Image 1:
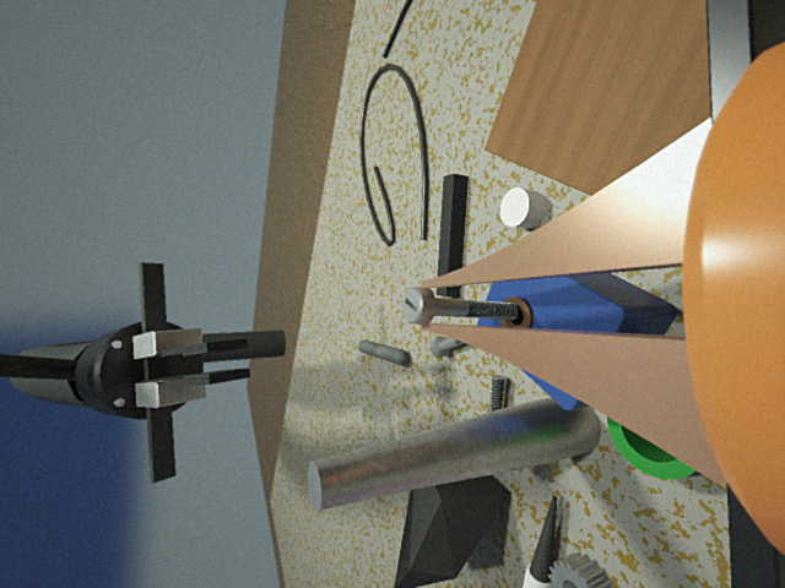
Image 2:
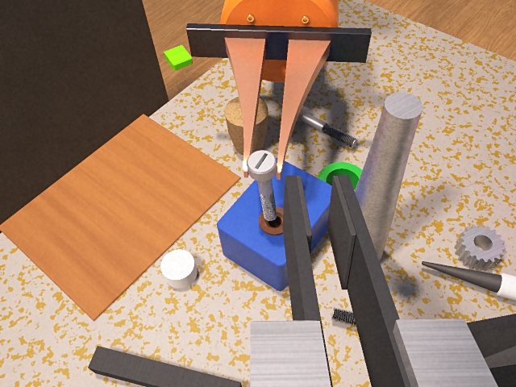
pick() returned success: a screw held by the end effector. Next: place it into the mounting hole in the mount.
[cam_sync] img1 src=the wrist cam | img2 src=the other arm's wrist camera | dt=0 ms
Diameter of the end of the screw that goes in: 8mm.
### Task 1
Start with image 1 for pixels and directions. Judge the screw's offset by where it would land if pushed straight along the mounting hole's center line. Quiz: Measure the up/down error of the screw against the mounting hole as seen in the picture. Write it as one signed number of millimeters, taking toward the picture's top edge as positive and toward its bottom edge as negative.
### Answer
+2.6 mm
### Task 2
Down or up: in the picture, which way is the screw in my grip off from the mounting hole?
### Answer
up
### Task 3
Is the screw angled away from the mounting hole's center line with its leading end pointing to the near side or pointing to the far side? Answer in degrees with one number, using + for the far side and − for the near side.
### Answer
-1.4
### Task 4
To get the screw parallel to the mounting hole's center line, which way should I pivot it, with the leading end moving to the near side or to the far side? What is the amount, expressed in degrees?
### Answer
far side, 1.4°
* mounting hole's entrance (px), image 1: (514, 317)
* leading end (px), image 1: (512, 311)
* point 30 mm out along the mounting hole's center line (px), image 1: (463, 319)
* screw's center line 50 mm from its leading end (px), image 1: (419, 305)
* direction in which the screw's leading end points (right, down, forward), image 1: [0.89, 0.07, 0.45]
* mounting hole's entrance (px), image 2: (274, 219)
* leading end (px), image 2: (270, 215)
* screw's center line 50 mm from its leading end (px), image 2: (262, 165)
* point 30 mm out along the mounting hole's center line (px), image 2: (274, 191)
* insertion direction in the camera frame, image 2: [0.04, 0.57, 0.82]
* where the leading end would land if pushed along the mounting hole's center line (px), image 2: (270, 217)
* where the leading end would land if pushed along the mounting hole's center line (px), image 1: (515, 311)
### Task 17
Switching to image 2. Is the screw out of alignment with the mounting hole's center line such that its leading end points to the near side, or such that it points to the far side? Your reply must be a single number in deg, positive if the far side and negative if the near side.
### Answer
+1.1
